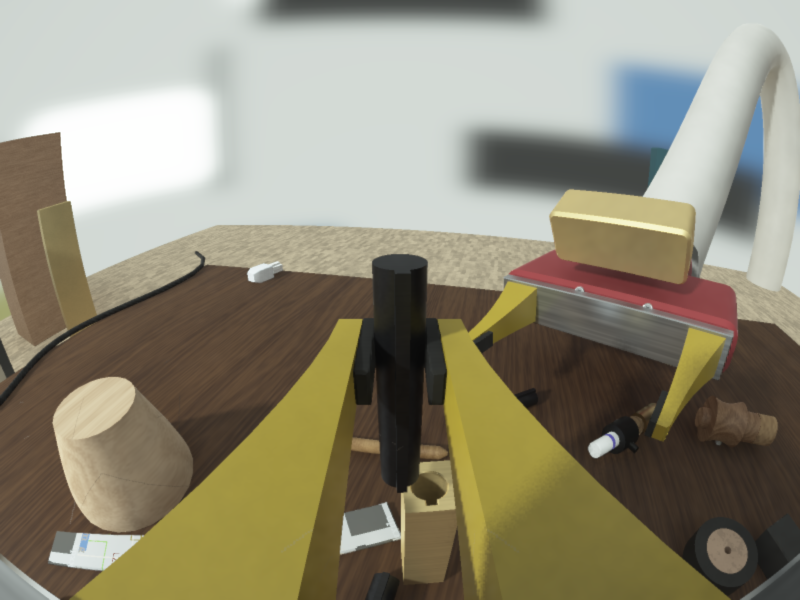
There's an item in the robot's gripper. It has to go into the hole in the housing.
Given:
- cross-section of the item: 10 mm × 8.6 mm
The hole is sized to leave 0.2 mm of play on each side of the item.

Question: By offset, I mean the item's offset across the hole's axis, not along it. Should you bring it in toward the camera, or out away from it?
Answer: Out away from it
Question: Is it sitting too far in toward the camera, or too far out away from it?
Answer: Too far in toward the camera
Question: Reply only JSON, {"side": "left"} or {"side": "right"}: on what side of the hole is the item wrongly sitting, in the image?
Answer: {"side": "left"}
